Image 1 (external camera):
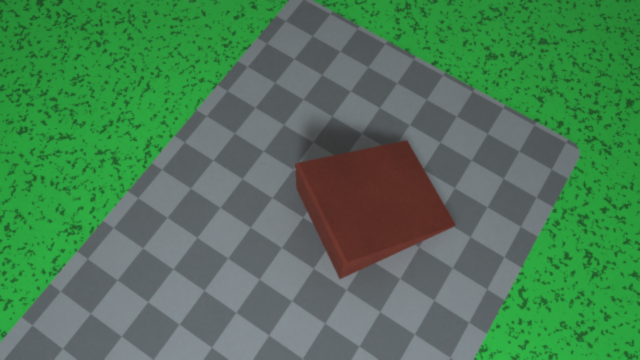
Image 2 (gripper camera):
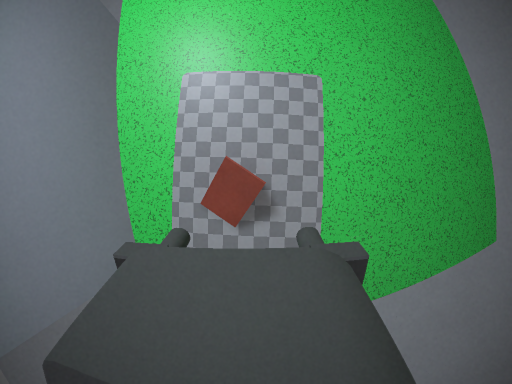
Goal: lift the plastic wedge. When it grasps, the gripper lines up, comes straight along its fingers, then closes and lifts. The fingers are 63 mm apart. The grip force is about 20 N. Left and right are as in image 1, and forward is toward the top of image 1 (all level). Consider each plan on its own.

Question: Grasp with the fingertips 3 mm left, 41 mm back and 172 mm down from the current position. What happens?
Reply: A finger hits the plastic wedge on the way in.

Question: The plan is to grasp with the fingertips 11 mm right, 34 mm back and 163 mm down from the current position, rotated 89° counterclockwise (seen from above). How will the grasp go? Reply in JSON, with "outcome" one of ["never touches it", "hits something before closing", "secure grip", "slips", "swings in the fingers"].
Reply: {"outcome": "hits something before closing"}

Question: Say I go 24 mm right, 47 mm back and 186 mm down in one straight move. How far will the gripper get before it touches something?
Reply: About 155 mm
